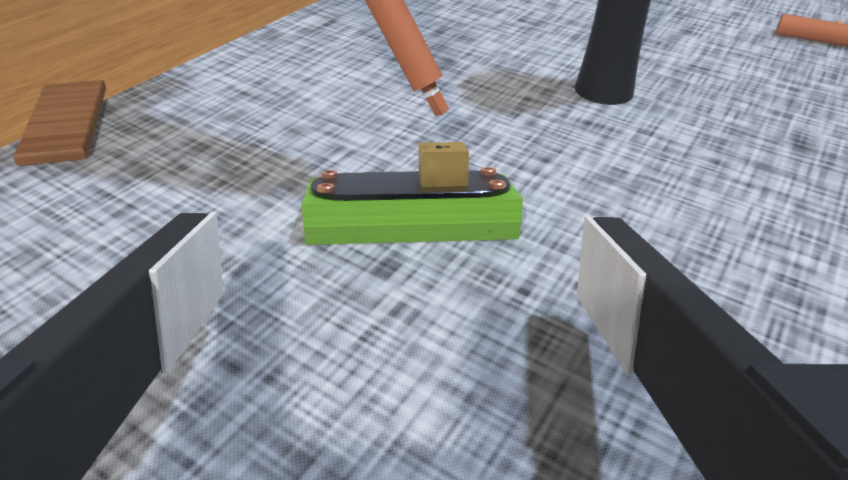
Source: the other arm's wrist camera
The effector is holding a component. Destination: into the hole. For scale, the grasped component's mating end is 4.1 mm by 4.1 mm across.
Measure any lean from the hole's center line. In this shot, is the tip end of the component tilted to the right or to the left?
It's tilted to the right.

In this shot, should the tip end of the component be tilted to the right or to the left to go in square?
It should be tilted to the left.

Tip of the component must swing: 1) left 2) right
1

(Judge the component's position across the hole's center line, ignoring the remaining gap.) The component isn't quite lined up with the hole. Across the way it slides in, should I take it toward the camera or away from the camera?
away
